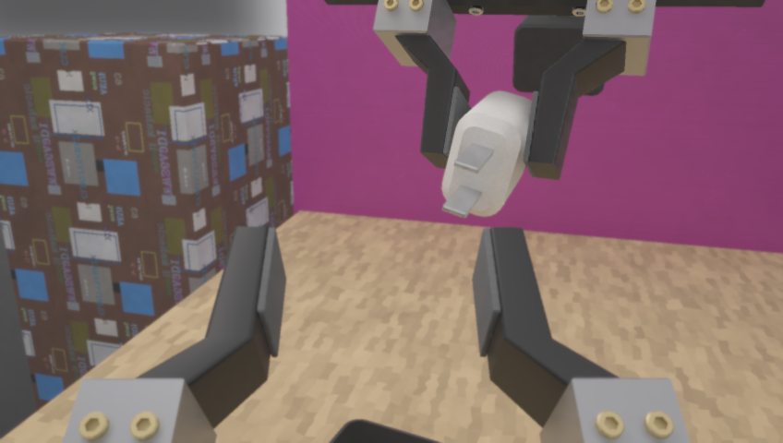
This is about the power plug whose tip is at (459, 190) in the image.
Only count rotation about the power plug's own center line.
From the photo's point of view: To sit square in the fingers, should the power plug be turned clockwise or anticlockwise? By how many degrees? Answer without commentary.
13° anticlockwise
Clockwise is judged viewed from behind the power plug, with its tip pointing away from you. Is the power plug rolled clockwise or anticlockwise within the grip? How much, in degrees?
13° anticlockwise
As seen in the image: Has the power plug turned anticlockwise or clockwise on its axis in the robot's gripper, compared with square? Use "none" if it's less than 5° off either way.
Clockwise
